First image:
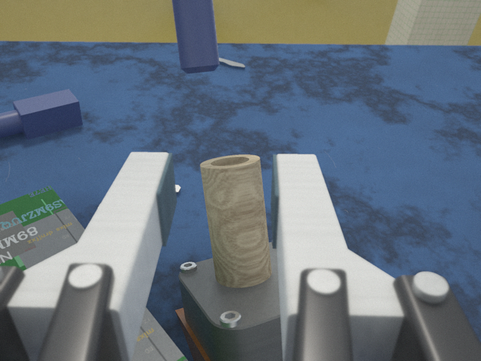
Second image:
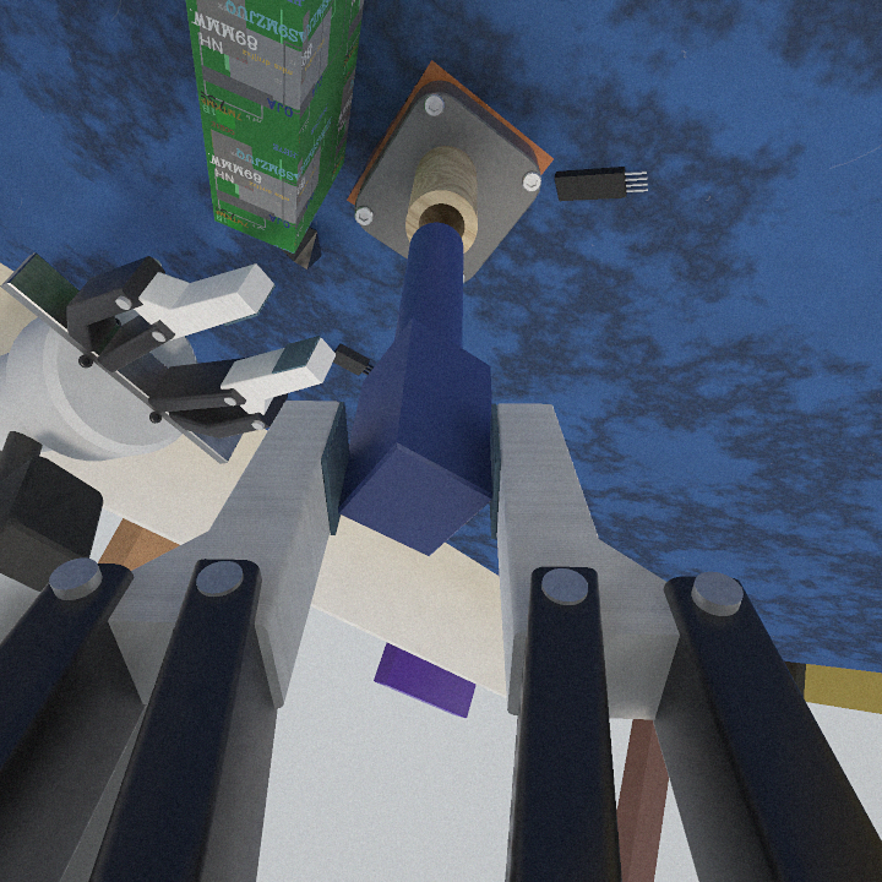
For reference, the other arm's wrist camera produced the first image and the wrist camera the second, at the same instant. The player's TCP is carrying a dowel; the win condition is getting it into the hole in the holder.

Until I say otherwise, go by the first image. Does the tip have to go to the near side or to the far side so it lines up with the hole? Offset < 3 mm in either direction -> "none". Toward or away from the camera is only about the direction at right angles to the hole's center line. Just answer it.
Near side

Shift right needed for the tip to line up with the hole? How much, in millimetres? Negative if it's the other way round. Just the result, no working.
6

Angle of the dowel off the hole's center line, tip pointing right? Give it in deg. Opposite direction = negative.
-1

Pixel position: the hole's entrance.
(229, 161)

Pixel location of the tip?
(200, 72)

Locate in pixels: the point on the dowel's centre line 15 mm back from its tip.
(195, 27)

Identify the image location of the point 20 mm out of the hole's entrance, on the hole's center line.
(223, 105)

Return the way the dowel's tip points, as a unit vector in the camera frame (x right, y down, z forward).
[0.10, 0.96, 0.25]

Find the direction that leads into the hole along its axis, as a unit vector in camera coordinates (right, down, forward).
[0.12, 0.96, 0.25]

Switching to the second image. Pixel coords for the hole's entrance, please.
(441, 226)

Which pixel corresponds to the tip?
(436, 245)

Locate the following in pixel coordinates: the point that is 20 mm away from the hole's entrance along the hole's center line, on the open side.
(439, 254)

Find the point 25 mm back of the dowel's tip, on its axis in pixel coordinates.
(432, 292)

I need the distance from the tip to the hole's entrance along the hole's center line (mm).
32

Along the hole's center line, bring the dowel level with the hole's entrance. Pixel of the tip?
(441, 201)

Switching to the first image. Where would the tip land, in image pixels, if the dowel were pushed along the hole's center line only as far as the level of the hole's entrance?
(212, 161)
